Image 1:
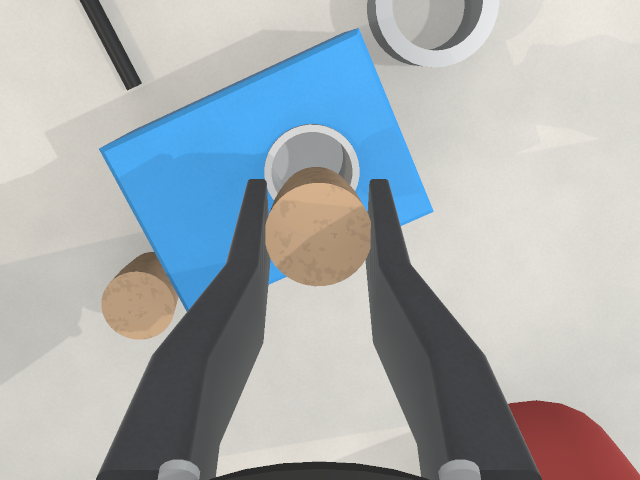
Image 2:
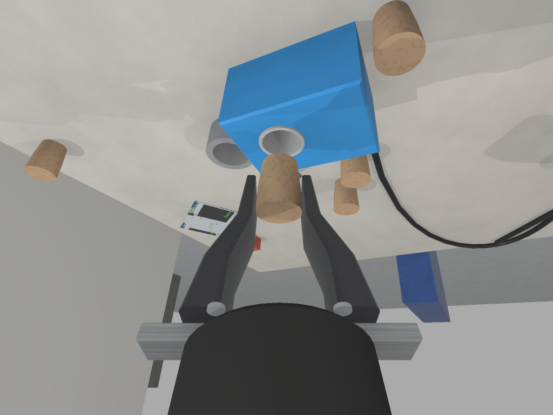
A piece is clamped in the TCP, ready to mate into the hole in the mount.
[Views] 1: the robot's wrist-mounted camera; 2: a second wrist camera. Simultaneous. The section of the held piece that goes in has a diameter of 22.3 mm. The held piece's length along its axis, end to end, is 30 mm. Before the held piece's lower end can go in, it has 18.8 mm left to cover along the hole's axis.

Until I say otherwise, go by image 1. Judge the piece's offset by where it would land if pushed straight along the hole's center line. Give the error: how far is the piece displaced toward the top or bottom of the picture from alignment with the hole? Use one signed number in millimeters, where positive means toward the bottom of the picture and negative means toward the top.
+5 mm
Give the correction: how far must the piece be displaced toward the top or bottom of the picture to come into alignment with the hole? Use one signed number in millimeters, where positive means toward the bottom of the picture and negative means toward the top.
-5 mm
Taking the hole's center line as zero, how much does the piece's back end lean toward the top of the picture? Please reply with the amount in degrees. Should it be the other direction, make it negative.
-1
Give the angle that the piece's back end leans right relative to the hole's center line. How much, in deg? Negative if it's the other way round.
-2
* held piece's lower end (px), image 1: (315, 203)
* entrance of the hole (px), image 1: (312, 172)
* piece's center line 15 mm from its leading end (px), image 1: (317, 218)
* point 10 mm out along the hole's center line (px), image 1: (313, 179)
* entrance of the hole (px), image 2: (281, 143)
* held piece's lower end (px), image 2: (279, 164)
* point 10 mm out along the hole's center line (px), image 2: (280, 157)
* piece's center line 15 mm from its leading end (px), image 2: (279, 187)
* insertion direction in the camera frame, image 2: [0.05, -0.87, 0.49]
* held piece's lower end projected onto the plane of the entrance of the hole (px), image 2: (281, 138)
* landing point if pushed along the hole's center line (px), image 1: (312, 189)
